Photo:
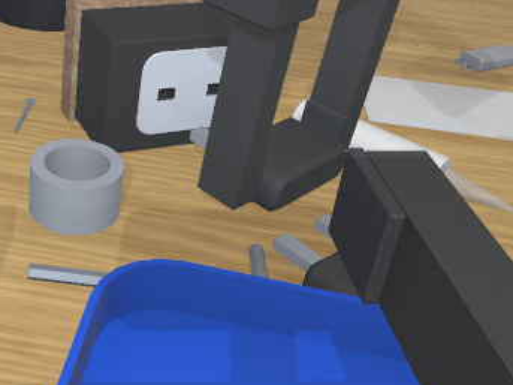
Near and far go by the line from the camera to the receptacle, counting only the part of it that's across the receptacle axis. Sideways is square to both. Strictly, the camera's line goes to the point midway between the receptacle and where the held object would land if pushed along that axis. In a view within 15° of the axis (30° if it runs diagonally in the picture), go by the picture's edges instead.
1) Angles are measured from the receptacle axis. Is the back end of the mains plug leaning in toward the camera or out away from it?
away

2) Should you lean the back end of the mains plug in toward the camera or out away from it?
toward

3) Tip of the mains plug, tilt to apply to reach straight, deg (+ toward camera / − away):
-17°

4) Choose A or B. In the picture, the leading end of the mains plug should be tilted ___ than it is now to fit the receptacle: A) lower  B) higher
B

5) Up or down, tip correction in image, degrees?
Up 13°

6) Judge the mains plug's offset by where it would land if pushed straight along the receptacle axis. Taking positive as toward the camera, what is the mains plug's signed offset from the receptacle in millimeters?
-4.2 mm

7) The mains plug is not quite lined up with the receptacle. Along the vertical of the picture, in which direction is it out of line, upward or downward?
Downward

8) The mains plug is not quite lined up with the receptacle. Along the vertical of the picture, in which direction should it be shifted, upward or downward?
Upward

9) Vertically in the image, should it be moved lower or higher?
Higher
